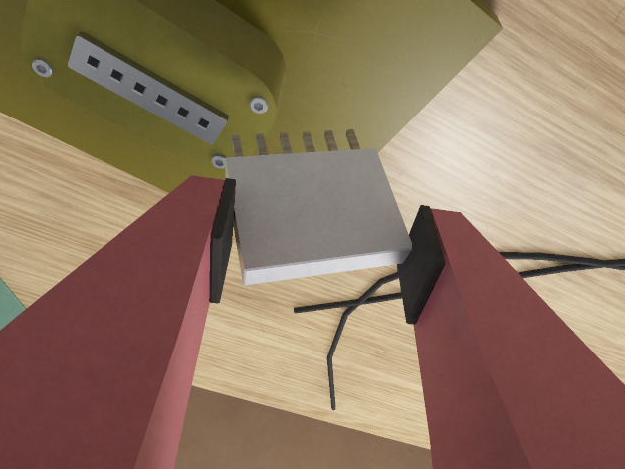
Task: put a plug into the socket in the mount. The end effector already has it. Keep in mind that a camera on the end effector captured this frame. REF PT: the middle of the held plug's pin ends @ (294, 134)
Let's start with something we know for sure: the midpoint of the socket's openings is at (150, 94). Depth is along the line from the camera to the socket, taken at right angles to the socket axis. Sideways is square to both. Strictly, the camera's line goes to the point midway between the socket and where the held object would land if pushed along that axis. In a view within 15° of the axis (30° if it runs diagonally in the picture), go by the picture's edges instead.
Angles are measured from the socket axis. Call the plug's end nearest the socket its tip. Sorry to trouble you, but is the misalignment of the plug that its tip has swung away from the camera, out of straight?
No
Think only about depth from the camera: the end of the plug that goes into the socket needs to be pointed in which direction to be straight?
Away from the camera
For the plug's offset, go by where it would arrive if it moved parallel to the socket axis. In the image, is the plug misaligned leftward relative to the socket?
No
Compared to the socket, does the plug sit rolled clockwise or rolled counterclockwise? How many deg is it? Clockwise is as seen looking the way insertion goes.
counterclockwise, 25°
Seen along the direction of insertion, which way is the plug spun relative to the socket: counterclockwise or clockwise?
It's spun counterclockwise.
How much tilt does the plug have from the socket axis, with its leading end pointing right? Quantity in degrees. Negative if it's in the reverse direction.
-21
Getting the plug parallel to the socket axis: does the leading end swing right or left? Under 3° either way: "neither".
right
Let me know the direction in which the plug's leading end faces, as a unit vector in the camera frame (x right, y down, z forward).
[-0.23, -0.84, 0.49]
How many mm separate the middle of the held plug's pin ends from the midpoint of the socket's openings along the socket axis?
5.6 mm
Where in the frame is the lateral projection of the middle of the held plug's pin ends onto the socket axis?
(141, 108)
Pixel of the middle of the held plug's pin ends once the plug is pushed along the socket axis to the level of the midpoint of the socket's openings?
(297, 120)
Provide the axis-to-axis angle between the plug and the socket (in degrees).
22°
